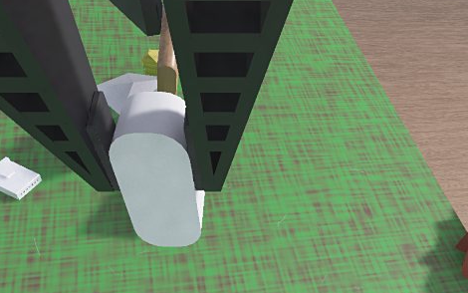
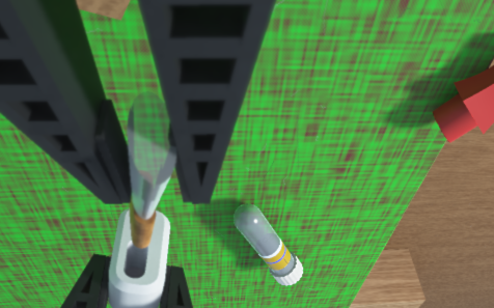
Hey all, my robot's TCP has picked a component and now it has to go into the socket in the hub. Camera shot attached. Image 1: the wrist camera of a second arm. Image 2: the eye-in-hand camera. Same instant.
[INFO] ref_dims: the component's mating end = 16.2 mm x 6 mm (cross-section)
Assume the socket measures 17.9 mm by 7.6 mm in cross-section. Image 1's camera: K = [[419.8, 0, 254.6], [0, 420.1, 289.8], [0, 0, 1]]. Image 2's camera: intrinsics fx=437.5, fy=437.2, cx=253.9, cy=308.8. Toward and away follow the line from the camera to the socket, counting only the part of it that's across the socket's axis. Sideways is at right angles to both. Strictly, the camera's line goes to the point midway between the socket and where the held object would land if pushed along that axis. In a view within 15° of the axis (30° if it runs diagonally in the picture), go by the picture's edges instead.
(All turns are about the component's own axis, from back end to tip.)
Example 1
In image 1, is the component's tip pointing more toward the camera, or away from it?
Toward

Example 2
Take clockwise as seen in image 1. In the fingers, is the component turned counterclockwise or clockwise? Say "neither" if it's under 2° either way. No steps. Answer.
Clockwise

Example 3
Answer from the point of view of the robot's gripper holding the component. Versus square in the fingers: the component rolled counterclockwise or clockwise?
Counterclockwise

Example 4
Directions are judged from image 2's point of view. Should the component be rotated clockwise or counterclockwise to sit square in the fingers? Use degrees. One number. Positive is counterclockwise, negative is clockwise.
-7
